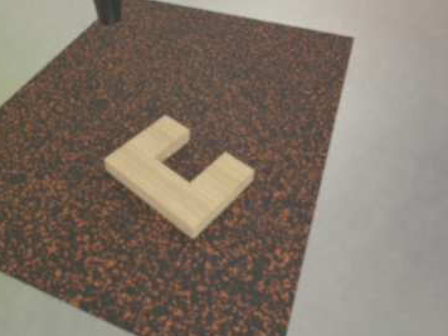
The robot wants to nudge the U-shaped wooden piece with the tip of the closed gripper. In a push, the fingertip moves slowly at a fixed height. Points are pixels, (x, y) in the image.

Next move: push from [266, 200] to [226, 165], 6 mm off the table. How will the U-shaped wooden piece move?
It slides, and turns counterclockwise by about 20° (seen from above).
